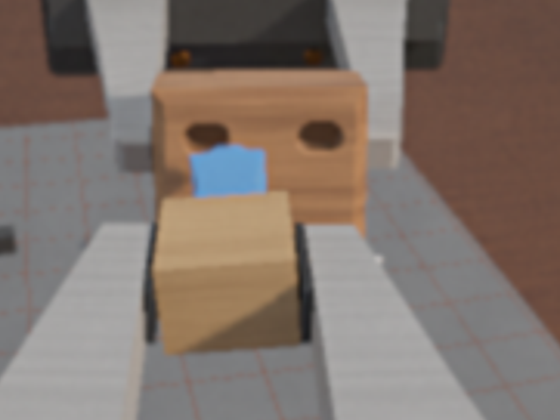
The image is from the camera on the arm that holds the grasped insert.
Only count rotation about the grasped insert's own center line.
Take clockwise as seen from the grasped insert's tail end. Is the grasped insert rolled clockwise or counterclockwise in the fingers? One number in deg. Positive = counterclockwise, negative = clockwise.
4.8
